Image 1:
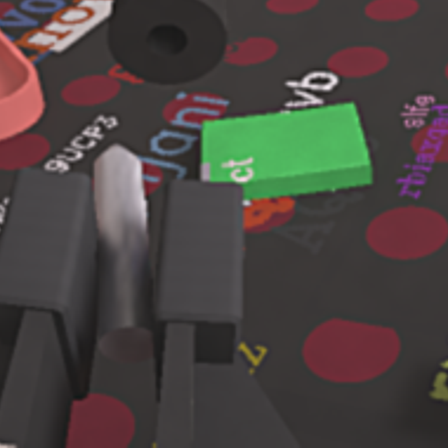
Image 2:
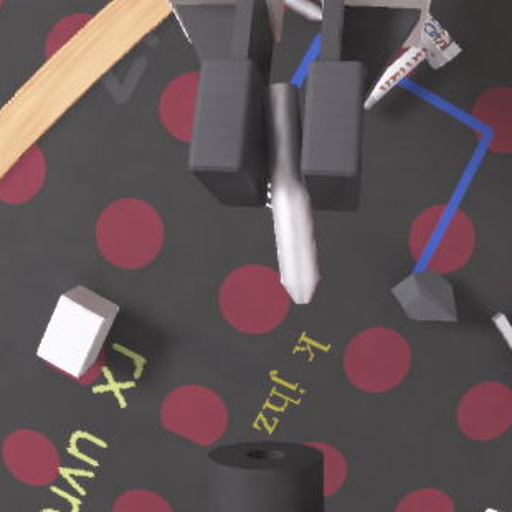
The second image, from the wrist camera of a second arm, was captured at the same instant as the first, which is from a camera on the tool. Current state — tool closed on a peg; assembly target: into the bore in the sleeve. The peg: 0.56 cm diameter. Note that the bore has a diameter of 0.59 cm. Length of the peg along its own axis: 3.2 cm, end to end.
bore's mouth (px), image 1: [166, 40]
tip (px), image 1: [116, 152]
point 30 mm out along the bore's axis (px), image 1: [160, 194]
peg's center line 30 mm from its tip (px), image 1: [128, 331]
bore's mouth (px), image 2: [266, 454]
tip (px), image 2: [303, 302]
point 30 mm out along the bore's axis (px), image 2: [265, 254]
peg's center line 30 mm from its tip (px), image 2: [279, 99]
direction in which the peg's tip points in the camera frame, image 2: [0.11, 0.99, 0.02]
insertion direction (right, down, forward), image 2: [0.00, 0.99, -0.12]
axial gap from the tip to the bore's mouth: 23 mm
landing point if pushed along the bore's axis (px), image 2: [303, 455]
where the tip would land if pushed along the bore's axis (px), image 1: [128, 40]
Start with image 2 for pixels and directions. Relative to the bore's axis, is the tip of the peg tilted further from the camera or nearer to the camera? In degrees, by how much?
further, 7.6 degrees
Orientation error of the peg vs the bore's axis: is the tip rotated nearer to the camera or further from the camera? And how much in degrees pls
further, 7.6 degrees
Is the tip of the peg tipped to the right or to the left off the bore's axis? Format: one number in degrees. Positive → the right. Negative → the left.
+7.1
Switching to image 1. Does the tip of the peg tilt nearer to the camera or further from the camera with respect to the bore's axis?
further
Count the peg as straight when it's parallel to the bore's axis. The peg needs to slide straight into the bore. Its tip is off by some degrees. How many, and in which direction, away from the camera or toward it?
8.8 degrees, away from the camera.
